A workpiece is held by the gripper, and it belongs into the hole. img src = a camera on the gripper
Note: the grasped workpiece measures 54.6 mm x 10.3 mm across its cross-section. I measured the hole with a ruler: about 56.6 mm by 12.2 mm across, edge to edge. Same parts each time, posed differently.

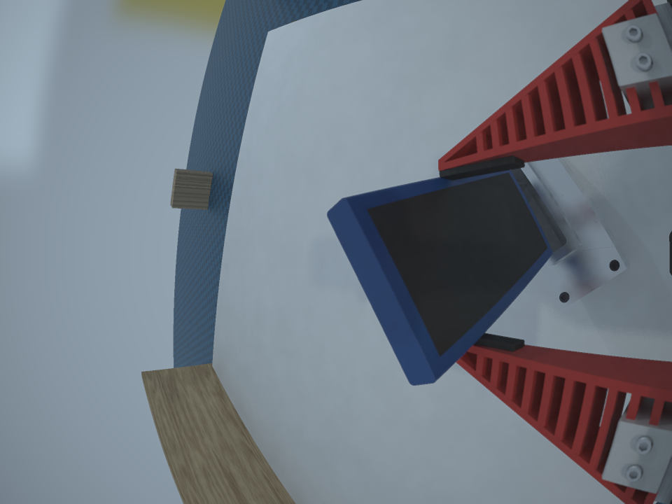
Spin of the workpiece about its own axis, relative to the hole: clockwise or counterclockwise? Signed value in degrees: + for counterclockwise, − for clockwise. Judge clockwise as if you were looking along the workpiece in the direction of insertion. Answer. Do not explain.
-9
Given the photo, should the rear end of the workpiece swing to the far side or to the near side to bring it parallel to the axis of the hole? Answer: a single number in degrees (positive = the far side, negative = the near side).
7
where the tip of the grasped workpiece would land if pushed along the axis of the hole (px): (535,215)
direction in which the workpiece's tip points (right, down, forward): [0.74, -0.27, 0.62]

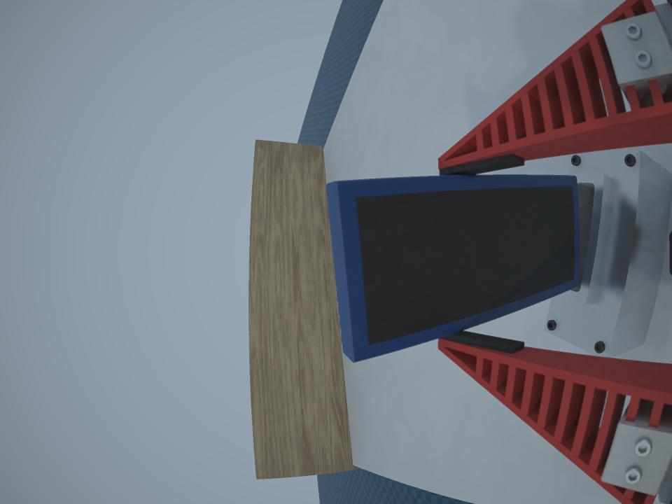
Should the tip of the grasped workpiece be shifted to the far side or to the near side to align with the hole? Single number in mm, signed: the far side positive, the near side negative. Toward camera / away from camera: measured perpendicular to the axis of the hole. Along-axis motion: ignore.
2
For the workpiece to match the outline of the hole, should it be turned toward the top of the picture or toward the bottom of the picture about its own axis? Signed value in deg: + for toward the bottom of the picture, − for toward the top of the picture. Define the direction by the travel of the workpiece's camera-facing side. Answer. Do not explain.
4
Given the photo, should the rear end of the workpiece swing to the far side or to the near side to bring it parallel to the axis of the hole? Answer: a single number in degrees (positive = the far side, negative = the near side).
4
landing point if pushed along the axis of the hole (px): (583,233)
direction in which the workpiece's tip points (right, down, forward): [0.94, -0.14, 0.32]

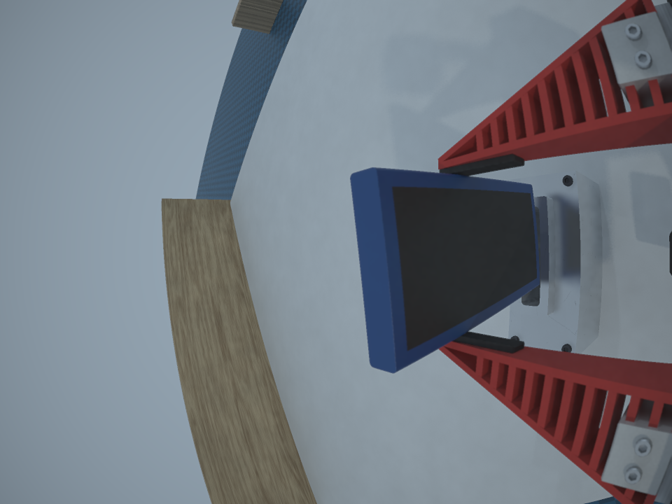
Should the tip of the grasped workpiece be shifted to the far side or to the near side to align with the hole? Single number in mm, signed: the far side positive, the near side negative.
4
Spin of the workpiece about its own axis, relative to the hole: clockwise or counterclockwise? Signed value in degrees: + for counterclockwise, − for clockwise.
1
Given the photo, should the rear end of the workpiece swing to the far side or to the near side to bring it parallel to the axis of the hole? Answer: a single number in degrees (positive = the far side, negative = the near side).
6
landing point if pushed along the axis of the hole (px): (536,235)
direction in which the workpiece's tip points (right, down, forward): [0.78, -0.12, 0.62]

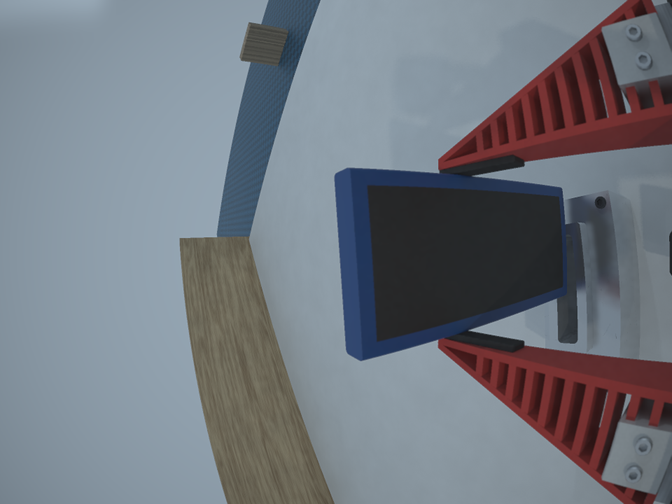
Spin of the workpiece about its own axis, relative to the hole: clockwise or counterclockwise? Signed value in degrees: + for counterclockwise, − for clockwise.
-6
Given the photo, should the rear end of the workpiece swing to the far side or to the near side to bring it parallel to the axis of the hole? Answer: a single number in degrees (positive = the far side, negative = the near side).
-4
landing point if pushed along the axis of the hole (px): (561,241)
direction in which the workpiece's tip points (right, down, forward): [0.90, -0.08, 0.43]

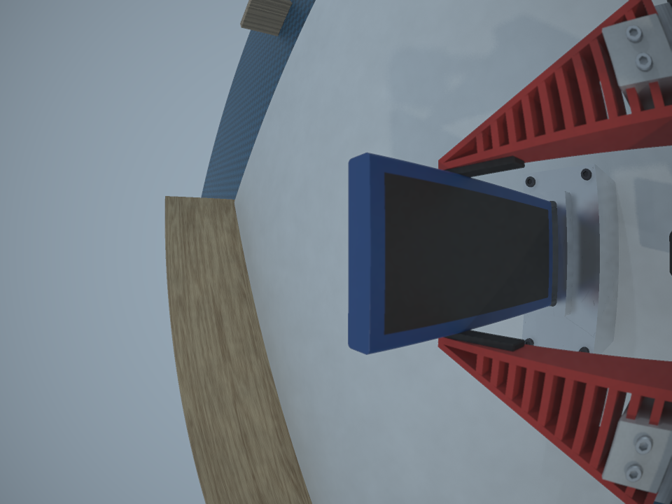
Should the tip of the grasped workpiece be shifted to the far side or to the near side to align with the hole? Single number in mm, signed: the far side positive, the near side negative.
0
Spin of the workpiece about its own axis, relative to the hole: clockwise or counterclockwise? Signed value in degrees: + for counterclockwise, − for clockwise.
0
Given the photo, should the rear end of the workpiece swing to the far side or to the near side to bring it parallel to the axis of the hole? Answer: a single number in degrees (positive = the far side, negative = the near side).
0
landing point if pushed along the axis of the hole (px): (548,253)
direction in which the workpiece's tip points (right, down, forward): [0.85, 0.00, 0.53]

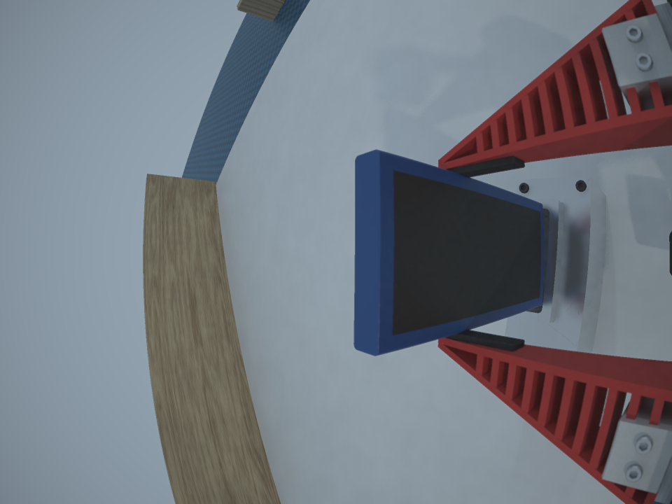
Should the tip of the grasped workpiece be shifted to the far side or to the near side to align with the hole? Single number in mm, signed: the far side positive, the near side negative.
0
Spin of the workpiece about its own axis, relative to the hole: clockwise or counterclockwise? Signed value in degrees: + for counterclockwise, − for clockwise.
3
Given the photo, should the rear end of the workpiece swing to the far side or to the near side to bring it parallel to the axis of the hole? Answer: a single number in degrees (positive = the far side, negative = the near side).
0
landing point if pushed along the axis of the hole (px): (537,254)
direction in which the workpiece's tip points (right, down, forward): [0.81, 0.01, 0.59]
